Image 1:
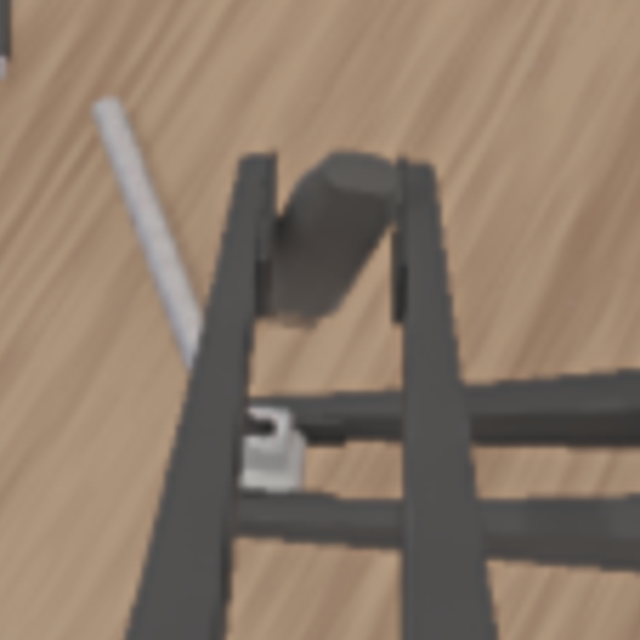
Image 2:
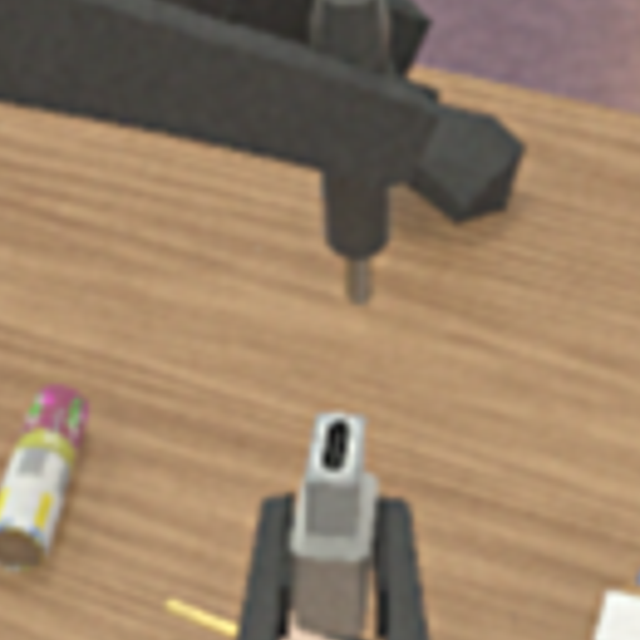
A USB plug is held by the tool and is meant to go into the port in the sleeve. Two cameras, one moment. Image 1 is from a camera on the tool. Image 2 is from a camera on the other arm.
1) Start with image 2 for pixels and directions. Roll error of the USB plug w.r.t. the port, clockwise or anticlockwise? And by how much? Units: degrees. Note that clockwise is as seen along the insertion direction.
6 deg anticlockwise
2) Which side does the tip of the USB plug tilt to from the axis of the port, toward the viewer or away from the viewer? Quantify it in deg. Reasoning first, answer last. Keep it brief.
If it were straight, the USB plug would be seen about 56° from end-on
It's seen about 41° from end-on
Its tail end leans 56 - 41 = 15° toward the viewer, so its tip points away from the viewer
Answer: 15 deg away
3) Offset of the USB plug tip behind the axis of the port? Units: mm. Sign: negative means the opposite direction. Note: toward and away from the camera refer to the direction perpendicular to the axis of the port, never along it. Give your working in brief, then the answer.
Image 2: tip at (359, 272), port at (336, 445)
Image 1: tip at (282, 317), port at (242, 424)
Let g be the gap along the axis, d the offset away from image 2's camera, and s the offset to the right in image 2
s ≈ 2.0 mm
In image 2 it looks 15.9 mm out along the axis: 0.76 g + 0.65 d - 0.01 s = 15.9
In image 1 it looks 5.9 mm across the axis (right is positive): -0.98 d + 0.21 s = 5.9
Solving: g = 25.7 mm, d = -5.6 mm
Answer: -5.6
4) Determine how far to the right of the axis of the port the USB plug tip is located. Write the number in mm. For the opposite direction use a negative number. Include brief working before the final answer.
Tip at (359, 272), port at (336, 445)
Gap along the axis ≈ 25.9 mm
Pushed straight in, it lands at (354, 481)
Its miss has a component of 19.2 px to the right
Scale that way ≈ 9.56 px/mm
Offset = 19.2 / 9.56 = 2.0 mm
Answer: 2.0
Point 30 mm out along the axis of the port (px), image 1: (227, 313)
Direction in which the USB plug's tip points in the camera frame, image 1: [-0.21, 0.49, 0.84]
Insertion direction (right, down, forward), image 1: [0.04, 0.55, 0.83]
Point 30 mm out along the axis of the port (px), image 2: (338, 202)
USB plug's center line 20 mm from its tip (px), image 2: (353, 112)
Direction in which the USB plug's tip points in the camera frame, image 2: [0.05, 0.55, 0.83]
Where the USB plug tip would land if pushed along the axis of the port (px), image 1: (289, 412)
